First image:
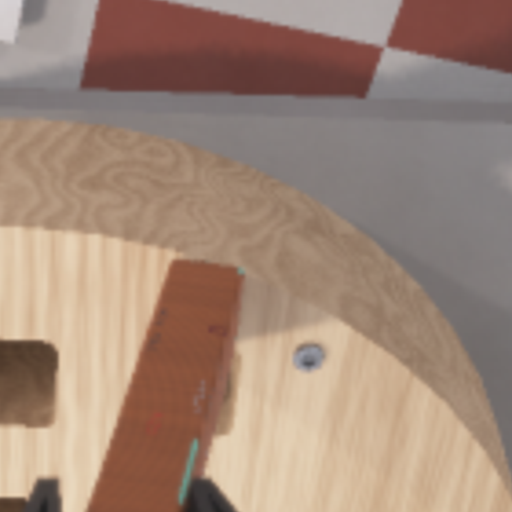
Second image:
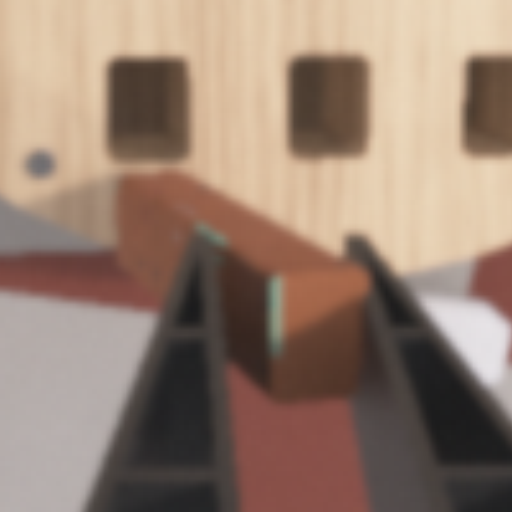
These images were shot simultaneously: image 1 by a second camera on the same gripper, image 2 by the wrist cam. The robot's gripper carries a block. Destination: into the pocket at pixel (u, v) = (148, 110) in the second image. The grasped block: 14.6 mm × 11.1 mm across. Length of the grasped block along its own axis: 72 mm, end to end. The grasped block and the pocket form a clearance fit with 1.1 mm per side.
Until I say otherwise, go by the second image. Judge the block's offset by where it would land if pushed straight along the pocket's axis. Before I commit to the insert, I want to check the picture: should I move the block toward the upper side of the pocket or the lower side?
Move it toward the upper side in the picture.

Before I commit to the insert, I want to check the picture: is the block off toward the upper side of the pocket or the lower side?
It's off toward the lower side in the picture.

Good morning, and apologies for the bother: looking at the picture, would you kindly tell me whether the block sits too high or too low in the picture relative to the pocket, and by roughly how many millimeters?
Too low, by 17 mm

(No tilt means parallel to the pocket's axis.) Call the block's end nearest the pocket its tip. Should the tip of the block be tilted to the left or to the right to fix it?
The tip should be tilted to the right.

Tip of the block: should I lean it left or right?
Right.
